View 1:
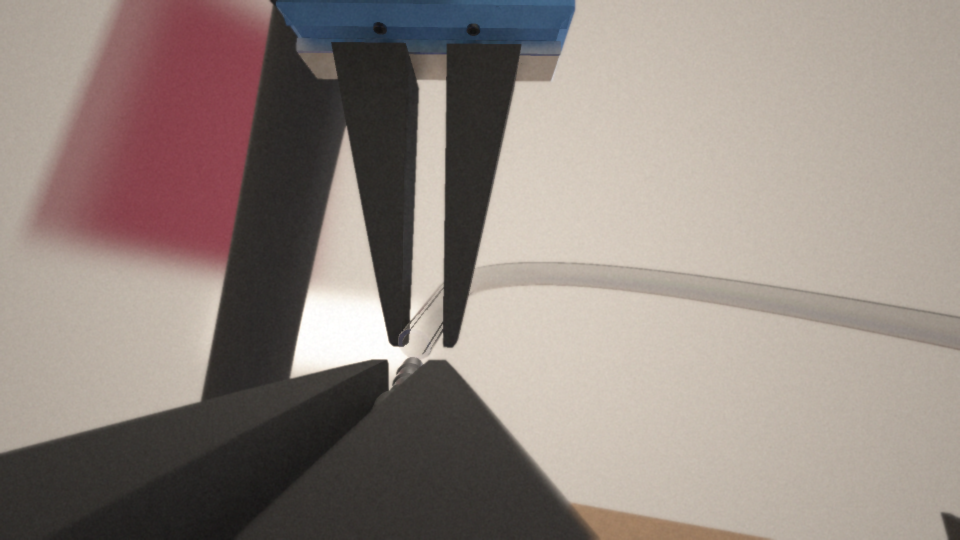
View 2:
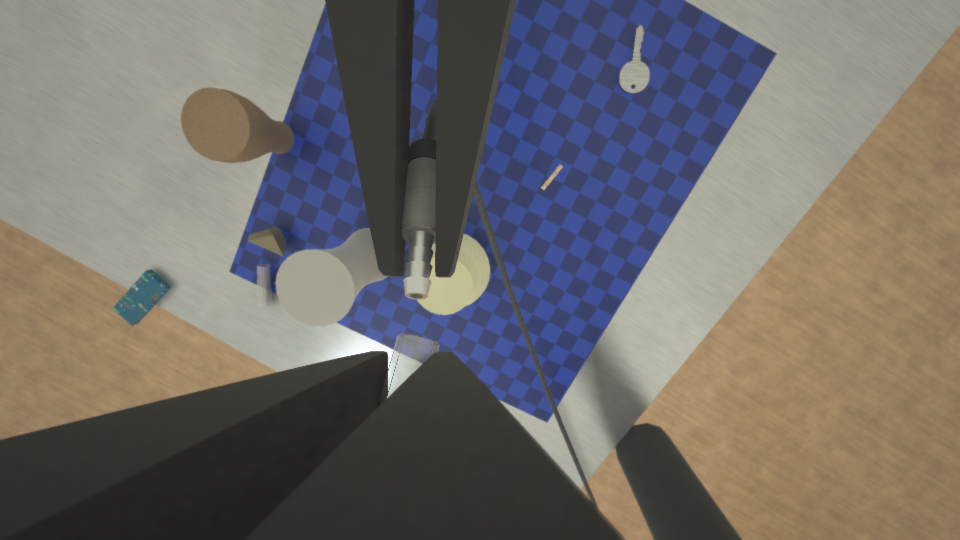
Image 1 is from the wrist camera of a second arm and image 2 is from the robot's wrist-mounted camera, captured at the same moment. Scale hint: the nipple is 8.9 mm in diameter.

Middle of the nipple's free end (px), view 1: (413, 366)
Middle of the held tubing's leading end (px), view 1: (414, 344)
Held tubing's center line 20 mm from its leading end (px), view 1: (431, 319)
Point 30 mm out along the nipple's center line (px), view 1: (426, 324)
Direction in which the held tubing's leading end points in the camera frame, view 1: [-0.19, 0.32, -0.93]
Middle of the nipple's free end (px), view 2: (416, 296)
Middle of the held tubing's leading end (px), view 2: (418, 340)
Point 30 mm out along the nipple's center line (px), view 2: (408, 395)
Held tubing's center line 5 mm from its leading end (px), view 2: (414, 356)
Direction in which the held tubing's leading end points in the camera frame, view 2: [0.20, -0.90, 0.39]
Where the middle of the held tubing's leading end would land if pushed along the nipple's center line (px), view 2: (422, 296)
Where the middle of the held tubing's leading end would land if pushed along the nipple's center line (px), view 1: (407, 366)
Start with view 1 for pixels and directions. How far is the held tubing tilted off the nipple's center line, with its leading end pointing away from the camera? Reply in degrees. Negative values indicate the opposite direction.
3.9
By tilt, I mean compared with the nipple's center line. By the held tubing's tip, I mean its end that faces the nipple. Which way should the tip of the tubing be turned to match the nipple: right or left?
Right
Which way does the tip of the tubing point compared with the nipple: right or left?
Left
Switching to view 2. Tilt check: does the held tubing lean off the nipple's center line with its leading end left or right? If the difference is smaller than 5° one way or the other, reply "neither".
Right
